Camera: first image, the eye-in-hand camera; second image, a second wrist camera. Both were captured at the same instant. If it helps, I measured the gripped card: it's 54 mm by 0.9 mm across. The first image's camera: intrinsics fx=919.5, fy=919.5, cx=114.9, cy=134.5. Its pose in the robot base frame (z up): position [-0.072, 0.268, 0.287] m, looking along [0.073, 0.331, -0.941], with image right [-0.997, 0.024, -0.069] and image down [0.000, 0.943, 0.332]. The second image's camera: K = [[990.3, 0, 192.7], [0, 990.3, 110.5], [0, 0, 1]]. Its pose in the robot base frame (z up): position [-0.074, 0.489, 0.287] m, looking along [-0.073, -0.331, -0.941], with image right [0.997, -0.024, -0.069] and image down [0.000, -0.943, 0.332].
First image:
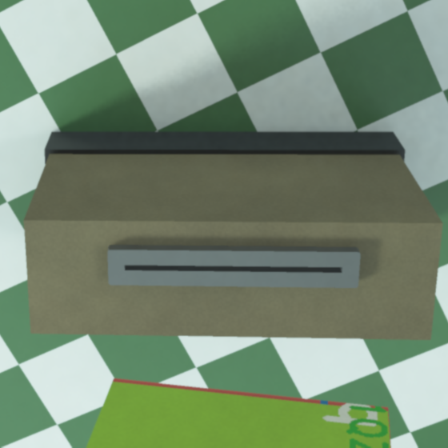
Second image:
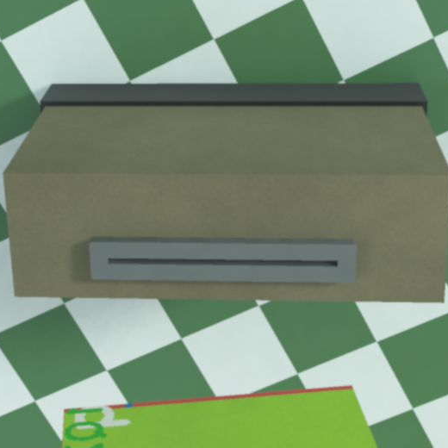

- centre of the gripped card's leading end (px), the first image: [246, 393]
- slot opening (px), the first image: [232, 268]
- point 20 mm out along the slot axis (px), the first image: [236, 309]
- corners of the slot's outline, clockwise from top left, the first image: [127, 265], [339, 267], [338, 272], [127, 270]
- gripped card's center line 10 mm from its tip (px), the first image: [241, 424]
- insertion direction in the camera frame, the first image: [0.07, -0.33, 0.94]
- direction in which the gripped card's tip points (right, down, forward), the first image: [0.23, -0.33, 0.92]
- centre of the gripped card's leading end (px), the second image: [209, 398]
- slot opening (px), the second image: [221, 262]
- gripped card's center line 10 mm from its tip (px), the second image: [215, 432]
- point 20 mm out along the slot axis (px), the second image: [217, 306]
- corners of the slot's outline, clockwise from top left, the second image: [110, 258], [334, 260], [334, 266], [111, 263]
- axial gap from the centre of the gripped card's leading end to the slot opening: 53.1 mm
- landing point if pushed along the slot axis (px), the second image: [221, 262]
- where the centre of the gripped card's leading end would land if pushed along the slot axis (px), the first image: [232, 268]
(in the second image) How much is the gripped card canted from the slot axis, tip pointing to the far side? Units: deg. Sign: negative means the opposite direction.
1
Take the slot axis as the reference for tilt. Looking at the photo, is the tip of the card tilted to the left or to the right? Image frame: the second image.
To the left.
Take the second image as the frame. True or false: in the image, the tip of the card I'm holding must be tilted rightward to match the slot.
True
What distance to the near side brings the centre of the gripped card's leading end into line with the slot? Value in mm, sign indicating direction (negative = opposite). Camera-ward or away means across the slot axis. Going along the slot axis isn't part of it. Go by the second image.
0.2
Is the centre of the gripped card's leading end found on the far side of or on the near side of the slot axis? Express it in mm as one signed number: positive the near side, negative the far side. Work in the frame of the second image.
-0.2
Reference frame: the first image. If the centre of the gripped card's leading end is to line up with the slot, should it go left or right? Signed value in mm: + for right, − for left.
-0.1
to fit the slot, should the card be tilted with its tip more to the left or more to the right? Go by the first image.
left
